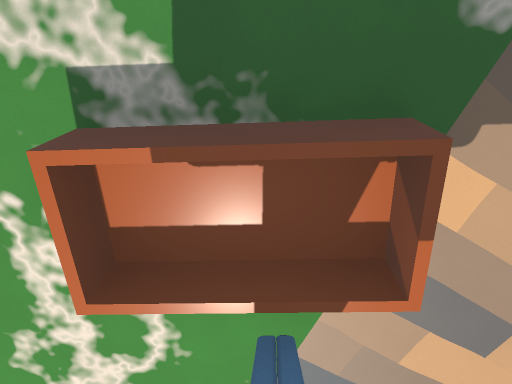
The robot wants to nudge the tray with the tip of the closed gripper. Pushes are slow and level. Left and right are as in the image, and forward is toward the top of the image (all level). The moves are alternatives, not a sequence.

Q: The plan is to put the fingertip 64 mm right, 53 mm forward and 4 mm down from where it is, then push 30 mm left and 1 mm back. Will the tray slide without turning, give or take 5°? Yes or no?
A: Yes

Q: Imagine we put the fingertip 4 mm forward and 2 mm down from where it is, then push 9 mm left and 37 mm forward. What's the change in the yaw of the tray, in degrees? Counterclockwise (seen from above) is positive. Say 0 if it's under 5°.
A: 0

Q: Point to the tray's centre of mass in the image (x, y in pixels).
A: (243, 212)

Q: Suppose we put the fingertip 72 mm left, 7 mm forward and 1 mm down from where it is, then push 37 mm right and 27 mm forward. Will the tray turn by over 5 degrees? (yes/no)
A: yes

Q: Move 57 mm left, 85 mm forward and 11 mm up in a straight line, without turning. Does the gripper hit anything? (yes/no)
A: yes

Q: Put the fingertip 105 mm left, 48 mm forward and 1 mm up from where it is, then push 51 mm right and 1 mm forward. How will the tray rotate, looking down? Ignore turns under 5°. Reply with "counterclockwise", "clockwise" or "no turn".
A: no turn
